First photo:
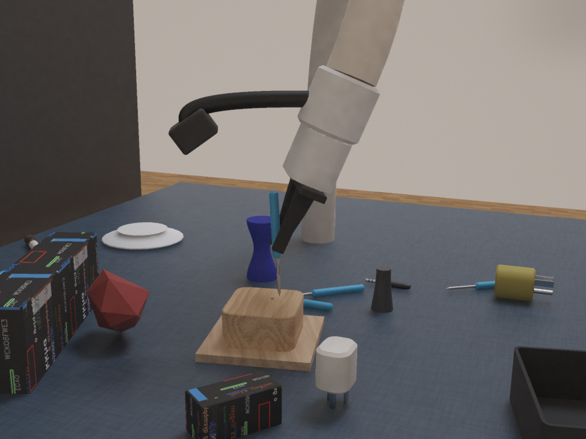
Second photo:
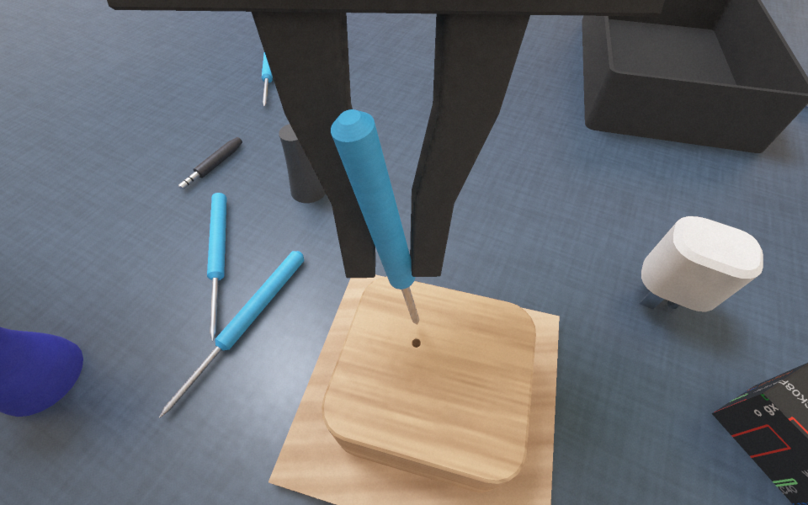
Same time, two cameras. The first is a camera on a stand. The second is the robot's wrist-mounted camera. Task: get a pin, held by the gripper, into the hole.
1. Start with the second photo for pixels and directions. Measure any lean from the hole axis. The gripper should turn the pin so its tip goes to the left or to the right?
So the tip goes to the left.
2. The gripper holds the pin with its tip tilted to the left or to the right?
The tip is tilted to the right.
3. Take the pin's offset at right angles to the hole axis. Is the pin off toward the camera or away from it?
away
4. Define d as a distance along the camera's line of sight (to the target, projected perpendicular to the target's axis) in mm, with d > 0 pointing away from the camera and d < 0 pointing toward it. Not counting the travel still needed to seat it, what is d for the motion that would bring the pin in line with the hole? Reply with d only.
-6.2
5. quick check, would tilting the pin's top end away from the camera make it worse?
no
